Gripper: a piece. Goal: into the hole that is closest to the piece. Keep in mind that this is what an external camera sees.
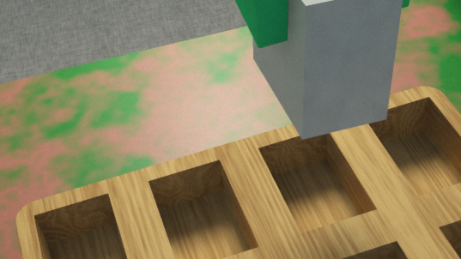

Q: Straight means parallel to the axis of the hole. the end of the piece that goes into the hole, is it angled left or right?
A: left
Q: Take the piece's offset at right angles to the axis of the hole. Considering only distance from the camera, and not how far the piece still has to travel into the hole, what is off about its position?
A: It is too close to the camera
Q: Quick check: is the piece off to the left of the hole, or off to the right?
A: It's off to the right.
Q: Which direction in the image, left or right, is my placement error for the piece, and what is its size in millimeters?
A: Right, 1.5 mm
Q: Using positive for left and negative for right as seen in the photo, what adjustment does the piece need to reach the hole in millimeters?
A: +1.5 mm
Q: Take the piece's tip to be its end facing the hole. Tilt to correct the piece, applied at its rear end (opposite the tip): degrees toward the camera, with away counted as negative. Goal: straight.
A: 3°
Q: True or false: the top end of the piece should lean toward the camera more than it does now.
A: True
